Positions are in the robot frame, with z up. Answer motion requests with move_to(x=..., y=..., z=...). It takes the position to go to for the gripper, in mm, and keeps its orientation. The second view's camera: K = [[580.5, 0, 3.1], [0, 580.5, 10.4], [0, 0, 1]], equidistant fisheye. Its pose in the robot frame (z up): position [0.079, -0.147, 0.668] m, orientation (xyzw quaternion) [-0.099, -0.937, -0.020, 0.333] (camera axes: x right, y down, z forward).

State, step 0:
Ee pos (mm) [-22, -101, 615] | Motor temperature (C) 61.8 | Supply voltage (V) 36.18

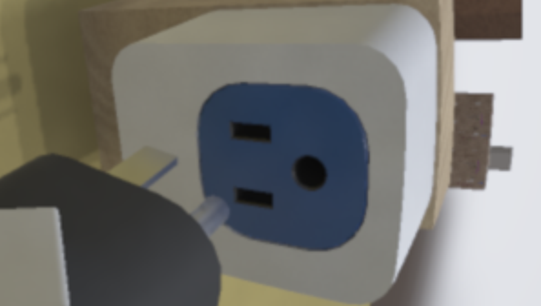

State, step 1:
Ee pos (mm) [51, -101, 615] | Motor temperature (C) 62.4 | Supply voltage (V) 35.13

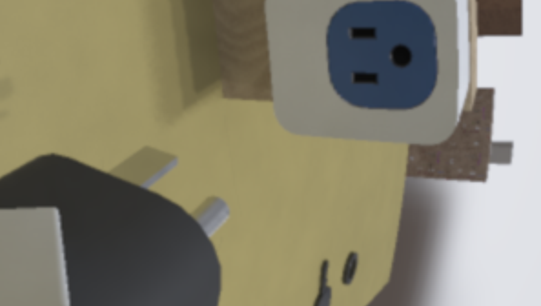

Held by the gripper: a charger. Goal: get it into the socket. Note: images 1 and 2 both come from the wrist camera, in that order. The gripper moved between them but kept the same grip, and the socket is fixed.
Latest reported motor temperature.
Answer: 62.4 C
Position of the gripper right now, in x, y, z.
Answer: [51, -101, 615]
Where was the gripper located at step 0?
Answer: [-22, -101, 615]
